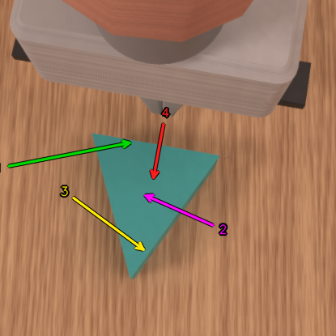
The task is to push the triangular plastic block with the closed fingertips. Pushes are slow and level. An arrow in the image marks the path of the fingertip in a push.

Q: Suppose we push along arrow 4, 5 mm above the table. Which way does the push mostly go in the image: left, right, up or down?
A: down

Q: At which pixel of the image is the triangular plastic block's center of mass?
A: (148, 192)

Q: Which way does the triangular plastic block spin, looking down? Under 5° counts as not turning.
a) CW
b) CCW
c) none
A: c
